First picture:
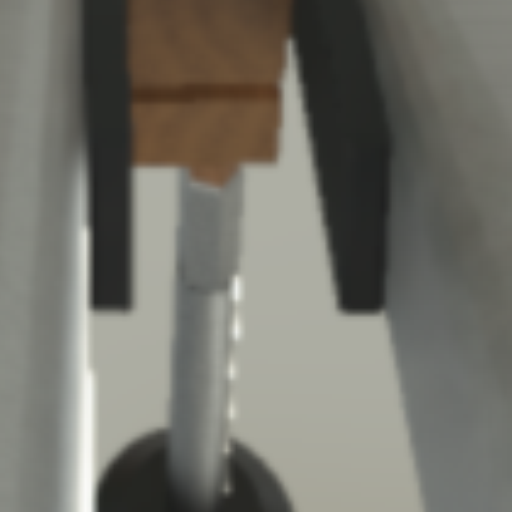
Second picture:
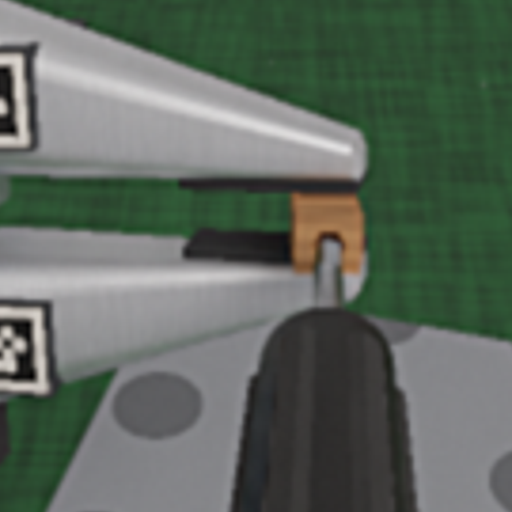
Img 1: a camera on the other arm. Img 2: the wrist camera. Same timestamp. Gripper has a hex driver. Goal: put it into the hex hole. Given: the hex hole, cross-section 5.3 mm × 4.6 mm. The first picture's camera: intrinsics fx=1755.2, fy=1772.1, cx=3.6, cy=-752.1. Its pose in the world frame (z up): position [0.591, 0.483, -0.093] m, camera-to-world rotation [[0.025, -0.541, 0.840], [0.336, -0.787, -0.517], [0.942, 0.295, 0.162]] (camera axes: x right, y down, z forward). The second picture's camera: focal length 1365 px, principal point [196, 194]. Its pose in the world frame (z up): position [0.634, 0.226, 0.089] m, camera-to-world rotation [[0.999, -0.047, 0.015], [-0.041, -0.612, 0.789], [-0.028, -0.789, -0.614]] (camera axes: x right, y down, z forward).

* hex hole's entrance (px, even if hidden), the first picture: [193, 91]
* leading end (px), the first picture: [212, 162]
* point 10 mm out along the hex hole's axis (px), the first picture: [189, 185]
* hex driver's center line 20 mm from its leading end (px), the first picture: [202, 356]
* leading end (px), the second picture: [329, 253]
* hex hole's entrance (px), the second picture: [328, 246]
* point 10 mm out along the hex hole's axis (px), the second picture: [333, 268]
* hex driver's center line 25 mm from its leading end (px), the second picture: [327, 317]
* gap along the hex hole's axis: 6.9 mm
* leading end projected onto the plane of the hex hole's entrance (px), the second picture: [326, 238]
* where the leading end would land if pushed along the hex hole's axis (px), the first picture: [215, 96]

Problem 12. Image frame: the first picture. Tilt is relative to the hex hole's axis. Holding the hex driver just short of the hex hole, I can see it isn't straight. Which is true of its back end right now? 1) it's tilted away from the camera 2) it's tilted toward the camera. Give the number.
2

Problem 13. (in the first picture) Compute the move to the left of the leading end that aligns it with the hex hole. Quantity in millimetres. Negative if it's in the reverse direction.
1.4
